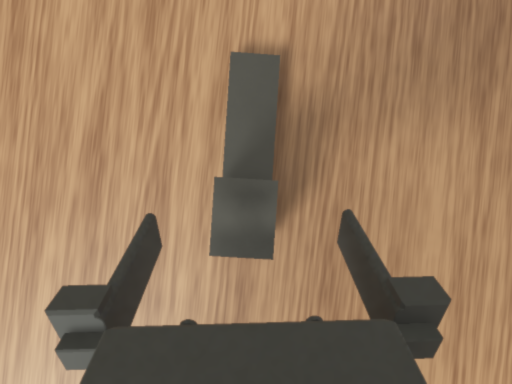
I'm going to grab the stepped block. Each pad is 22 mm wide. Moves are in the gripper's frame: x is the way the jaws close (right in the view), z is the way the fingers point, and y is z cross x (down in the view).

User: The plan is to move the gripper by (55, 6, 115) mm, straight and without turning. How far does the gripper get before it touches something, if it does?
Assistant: About 48 mm
